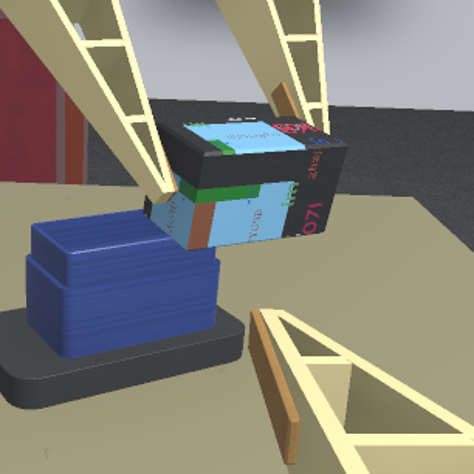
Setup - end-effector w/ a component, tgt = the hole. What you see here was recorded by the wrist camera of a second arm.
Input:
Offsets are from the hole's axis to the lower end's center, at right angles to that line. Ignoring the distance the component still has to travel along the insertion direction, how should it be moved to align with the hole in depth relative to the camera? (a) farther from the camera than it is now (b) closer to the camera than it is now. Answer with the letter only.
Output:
a
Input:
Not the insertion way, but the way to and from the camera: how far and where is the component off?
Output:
8.8 mm too close to the camera
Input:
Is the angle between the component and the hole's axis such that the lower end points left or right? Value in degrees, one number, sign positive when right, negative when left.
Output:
-5
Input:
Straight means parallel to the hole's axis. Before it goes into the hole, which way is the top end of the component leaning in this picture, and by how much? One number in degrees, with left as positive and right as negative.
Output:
-5°
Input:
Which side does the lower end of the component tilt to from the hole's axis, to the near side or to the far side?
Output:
far side
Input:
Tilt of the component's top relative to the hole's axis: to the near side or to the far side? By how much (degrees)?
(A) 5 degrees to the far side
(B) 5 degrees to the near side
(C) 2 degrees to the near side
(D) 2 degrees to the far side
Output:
B
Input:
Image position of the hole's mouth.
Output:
(124, 226)
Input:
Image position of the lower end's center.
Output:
(234, 224)
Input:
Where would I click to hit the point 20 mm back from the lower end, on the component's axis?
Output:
(246, 167)
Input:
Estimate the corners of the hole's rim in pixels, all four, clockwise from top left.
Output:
(33, 224), (171, 205), (215, 229), (69, 251)
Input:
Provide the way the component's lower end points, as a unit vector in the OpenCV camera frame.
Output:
[-0.12, 0.85, 0.51]
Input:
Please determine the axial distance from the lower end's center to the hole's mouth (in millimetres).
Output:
6.2
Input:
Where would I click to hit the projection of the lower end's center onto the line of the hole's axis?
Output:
(125, 209)
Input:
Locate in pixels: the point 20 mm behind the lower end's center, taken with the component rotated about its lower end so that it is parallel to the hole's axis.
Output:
(240, 165)
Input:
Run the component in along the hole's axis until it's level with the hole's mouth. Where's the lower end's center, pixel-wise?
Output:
(232, 242)
